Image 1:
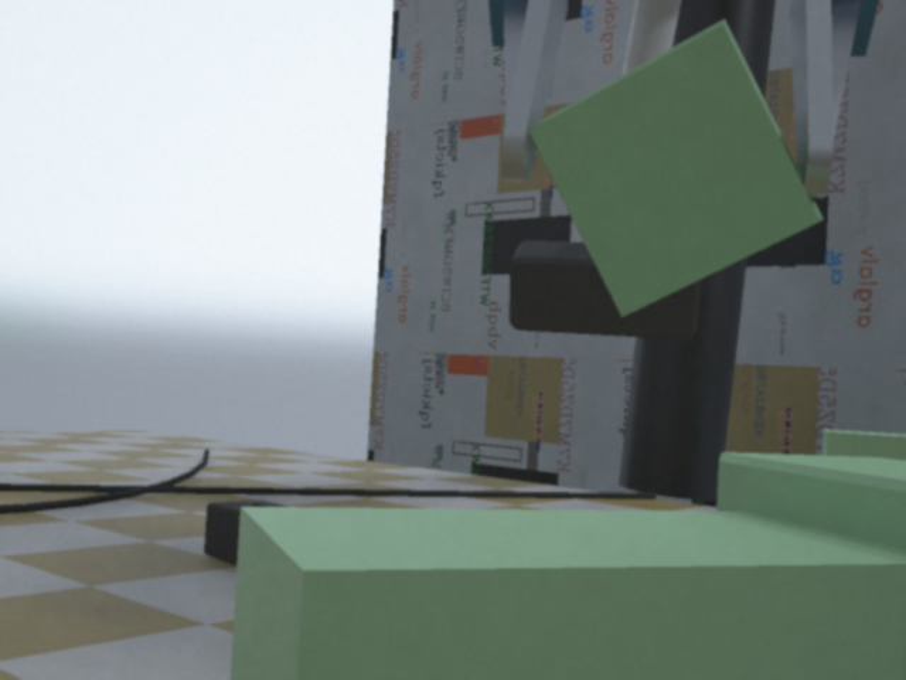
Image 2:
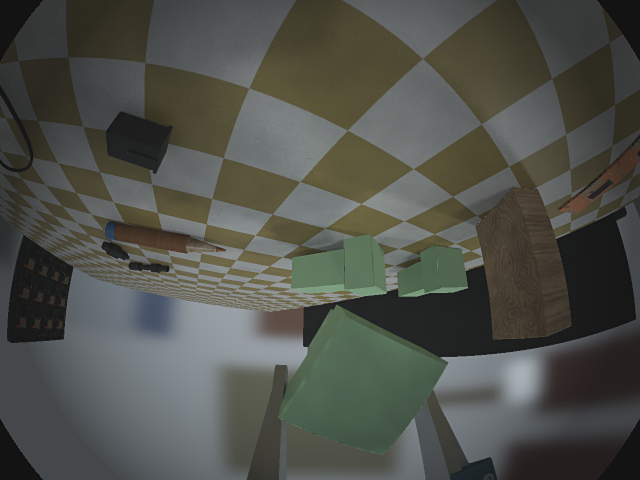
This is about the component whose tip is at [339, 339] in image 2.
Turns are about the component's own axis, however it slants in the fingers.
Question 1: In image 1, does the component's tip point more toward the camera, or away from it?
toward

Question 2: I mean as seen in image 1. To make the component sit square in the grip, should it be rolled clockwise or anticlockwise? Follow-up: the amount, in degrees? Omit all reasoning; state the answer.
31° clockwise

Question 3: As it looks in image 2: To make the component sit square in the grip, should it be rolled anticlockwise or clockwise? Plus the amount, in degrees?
31° anticlockwise

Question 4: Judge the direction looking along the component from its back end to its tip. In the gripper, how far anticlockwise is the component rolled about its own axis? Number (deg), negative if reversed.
-31
